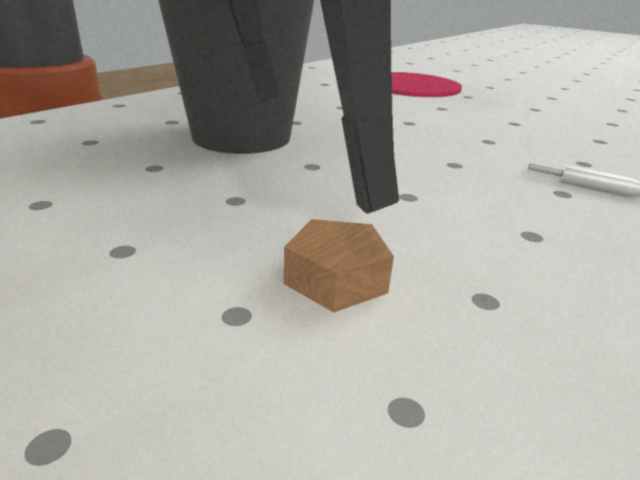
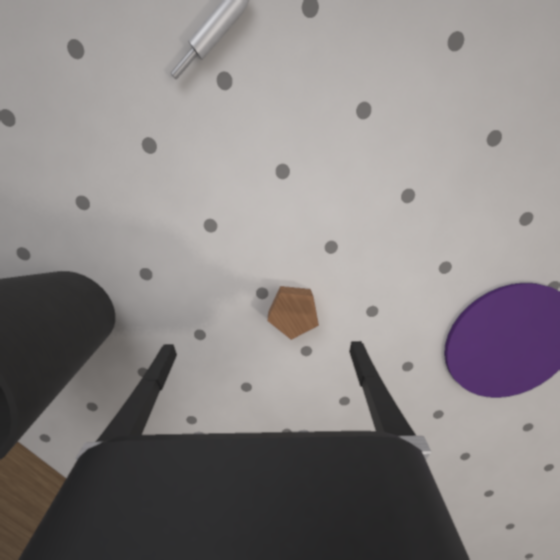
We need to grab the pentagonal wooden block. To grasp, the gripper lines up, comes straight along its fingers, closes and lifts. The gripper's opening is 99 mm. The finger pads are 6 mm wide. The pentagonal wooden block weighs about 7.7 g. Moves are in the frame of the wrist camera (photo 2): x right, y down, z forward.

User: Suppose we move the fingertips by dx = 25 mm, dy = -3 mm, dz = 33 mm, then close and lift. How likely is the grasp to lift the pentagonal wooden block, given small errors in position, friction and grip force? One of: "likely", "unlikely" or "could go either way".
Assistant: unlikely

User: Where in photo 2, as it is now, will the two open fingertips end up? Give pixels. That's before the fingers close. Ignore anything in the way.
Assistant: (231, 331) and (372, 329)

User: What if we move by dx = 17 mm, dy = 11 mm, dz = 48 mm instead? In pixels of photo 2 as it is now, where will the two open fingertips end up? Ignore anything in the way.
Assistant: (224, 345) and (354, 343)

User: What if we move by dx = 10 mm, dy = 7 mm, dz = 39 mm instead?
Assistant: (211, 343) and (348, 341)
